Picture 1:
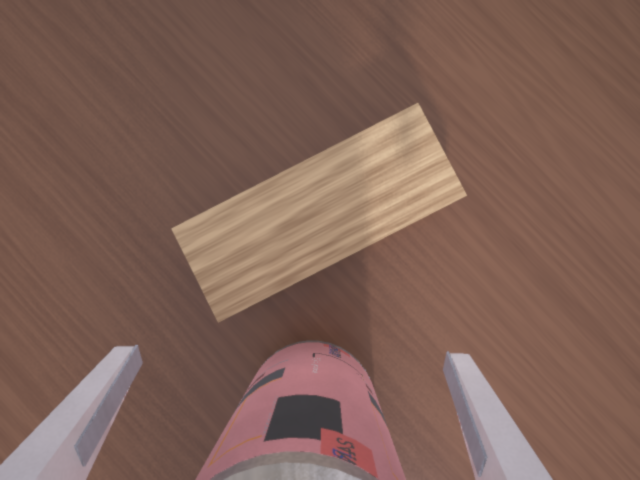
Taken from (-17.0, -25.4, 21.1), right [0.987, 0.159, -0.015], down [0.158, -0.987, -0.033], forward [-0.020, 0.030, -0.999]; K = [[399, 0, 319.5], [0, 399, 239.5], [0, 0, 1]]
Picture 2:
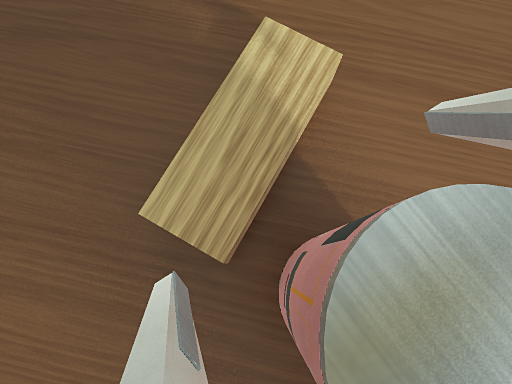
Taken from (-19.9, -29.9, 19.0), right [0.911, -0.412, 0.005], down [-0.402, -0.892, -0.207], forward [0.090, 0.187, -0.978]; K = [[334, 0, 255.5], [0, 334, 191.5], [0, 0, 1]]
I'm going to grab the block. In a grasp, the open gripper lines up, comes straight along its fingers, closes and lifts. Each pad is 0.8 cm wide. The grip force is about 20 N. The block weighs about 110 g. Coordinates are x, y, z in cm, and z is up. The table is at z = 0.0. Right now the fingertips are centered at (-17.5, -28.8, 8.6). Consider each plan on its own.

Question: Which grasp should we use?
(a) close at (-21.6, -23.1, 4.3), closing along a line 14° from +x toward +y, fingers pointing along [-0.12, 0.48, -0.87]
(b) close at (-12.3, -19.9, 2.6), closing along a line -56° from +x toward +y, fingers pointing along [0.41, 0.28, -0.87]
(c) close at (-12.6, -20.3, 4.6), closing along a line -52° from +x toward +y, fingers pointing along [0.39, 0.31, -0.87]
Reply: (b)

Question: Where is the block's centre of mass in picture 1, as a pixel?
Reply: (319, 215)

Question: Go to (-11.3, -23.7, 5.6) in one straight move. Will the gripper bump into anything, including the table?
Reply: Yes.
